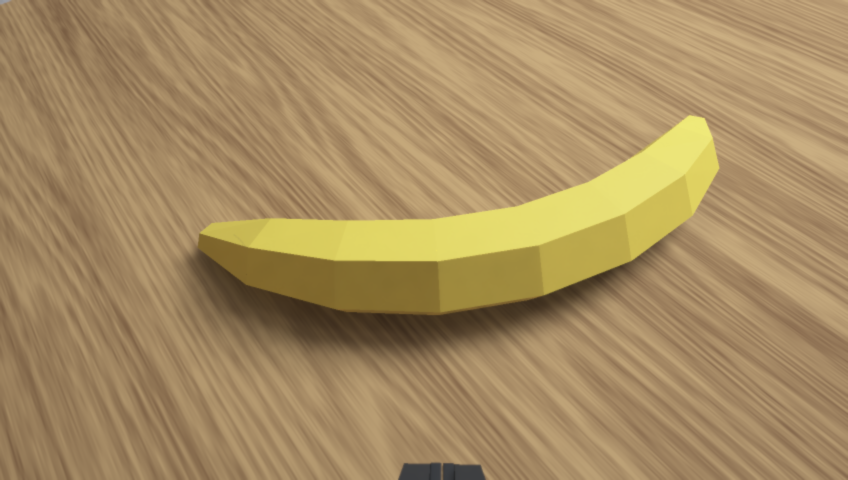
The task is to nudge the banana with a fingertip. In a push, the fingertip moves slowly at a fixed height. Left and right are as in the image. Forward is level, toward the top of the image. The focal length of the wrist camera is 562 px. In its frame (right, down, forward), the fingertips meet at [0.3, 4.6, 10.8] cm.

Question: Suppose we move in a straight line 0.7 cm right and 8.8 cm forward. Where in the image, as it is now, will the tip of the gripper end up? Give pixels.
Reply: [460, 167]

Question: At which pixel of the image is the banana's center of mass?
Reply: [508, 231]

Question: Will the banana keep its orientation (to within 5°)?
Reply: No.

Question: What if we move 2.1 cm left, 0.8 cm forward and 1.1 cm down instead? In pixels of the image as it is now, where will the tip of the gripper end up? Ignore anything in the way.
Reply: [345, 454]

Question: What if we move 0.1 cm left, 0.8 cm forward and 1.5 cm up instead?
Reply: [435, 405]

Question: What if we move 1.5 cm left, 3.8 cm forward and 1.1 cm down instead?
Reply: [380, 334]
